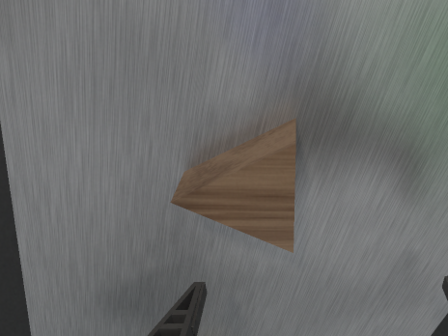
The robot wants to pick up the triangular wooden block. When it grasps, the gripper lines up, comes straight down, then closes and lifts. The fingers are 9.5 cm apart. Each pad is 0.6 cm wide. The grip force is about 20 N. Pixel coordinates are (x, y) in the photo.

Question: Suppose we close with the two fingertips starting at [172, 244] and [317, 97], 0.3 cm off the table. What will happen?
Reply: It's held firmly, and lifts cleanly.
